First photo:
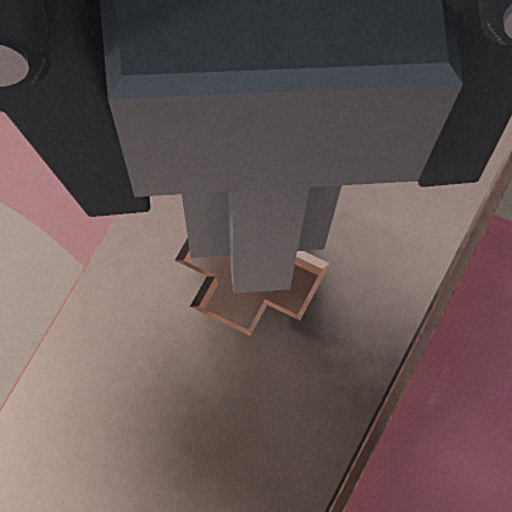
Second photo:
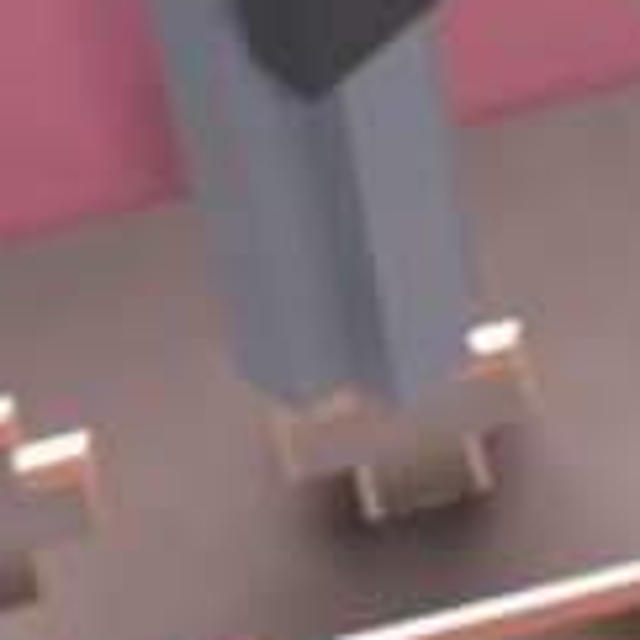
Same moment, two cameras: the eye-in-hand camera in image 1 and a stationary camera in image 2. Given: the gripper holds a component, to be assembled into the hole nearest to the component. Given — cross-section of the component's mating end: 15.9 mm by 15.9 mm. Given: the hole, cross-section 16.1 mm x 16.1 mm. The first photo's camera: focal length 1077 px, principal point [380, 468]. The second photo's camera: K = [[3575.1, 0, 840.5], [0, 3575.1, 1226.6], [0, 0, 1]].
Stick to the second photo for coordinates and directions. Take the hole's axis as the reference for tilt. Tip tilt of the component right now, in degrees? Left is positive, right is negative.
+5°
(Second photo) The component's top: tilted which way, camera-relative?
Away from the camera.
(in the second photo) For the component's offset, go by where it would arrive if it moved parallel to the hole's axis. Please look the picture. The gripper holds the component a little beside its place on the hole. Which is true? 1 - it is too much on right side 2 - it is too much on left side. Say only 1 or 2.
2
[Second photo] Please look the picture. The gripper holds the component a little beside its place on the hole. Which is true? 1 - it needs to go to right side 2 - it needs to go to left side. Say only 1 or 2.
1
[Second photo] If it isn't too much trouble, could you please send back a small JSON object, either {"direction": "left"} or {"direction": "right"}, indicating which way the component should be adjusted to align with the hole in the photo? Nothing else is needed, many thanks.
{"direction": "right"}
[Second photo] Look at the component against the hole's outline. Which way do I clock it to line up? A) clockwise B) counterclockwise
A
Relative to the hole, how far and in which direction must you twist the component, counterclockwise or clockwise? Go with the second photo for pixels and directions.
Twist it 33° clockwise.
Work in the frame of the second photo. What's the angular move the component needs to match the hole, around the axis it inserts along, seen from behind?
33 degrees clockwise
